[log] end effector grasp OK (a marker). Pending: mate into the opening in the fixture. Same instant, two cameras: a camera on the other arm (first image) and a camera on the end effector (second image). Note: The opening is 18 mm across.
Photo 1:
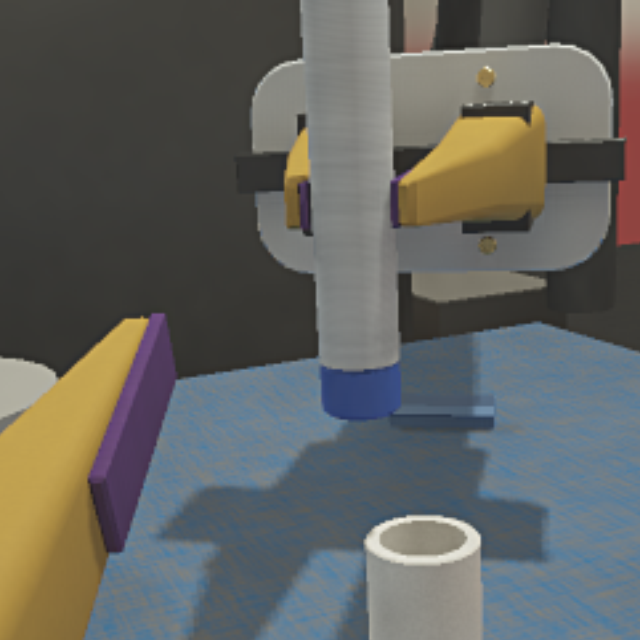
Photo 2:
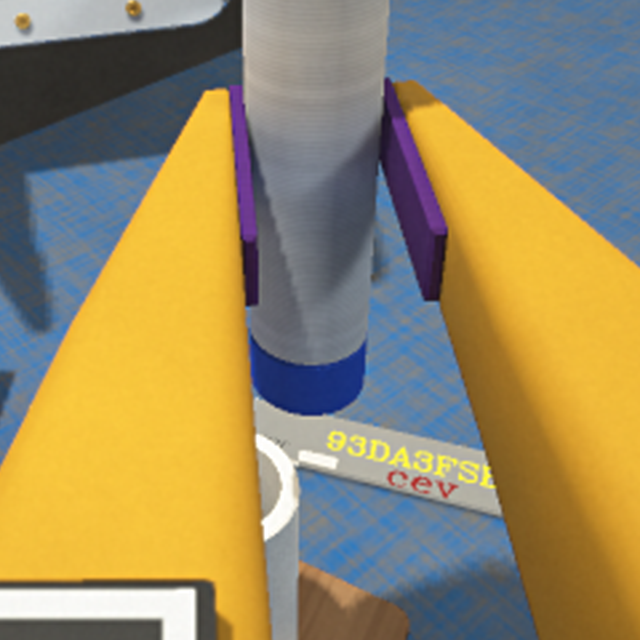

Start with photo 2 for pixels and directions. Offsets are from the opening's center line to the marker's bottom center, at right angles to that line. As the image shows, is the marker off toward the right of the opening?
Yes

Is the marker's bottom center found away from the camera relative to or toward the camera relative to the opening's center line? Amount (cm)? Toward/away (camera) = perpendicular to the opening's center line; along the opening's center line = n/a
Toward, 0.22 cm

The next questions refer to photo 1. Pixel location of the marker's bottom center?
(361, 410)

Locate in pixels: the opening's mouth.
(422, 537)

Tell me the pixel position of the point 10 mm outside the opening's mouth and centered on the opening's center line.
(421, 492)

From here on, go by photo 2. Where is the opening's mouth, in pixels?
(226, 482)

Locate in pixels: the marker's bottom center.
(306, 378)

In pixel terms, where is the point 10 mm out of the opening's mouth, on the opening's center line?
(224, 440)

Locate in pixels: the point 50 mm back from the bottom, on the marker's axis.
(313, 68)

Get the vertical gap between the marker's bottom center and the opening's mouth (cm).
2.62 cm

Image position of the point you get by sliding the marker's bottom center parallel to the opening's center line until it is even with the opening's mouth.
(304, 497)

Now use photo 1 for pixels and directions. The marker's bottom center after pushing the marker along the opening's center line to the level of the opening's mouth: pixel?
(367, 529)
